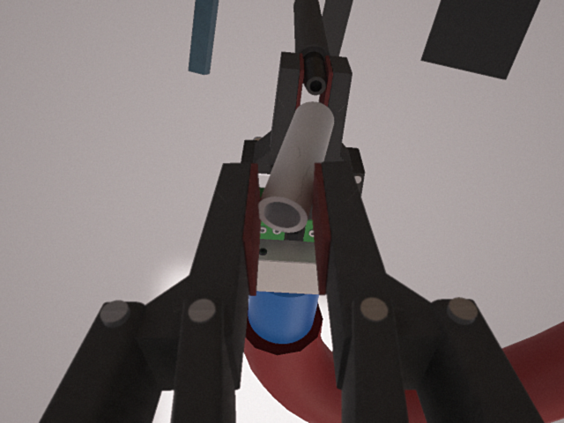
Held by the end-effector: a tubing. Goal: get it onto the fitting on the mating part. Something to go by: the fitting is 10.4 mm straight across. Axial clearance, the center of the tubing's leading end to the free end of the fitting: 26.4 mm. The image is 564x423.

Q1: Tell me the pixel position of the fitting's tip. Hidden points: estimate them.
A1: (315, 86)

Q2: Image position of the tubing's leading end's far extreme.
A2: (316, 135)

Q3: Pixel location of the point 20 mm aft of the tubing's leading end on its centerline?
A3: (302, 153)

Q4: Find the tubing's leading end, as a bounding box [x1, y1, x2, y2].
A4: [294, 101, 334, 135]

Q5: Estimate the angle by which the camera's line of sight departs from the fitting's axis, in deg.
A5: 25°

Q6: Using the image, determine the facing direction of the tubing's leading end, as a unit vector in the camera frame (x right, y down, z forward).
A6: [0.24, -0.72, 0.65]

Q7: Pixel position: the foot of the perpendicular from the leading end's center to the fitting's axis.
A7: (319, 118)

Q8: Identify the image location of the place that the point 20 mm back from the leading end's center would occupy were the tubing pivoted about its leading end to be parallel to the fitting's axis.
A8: (317, 150)

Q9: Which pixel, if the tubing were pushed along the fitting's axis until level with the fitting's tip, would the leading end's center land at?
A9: (311, 86)

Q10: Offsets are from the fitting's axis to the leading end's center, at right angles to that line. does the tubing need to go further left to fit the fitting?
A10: no

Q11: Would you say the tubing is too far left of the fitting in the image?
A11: Yes

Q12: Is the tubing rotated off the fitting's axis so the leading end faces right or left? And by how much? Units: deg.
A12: Right, 14°

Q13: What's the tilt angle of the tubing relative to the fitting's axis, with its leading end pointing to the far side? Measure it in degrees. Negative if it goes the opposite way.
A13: -3

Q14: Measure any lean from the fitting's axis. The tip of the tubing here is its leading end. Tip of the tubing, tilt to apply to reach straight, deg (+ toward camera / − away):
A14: -3°
